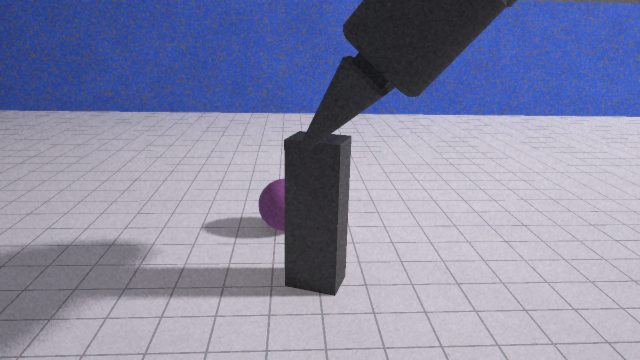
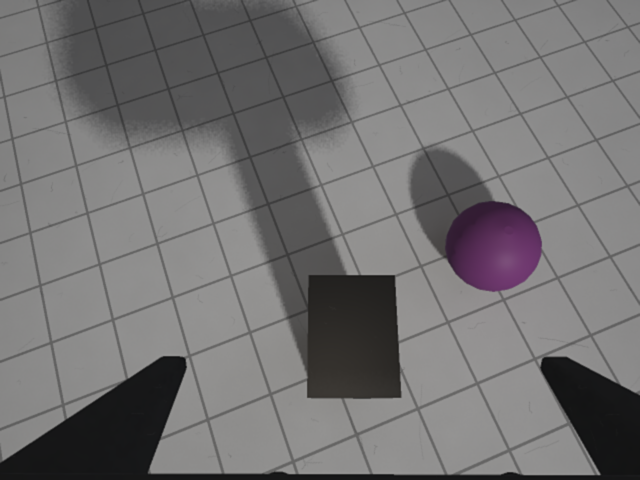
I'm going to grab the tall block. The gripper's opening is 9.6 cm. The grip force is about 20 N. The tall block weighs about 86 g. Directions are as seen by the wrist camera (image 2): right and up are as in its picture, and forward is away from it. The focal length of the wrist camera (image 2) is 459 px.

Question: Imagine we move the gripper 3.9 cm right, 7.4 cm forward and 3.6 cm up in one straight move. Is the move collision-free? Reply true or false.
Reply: false

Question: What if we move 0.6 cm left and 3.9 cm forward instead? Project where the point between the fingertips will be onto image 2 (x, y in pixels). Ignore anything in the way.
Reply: [336, 334]

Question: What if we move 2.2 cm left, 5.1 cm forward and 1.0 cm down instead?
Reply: [293, 352]

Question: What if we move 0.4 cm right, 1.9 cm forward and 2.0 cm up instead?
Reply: [368, 283]
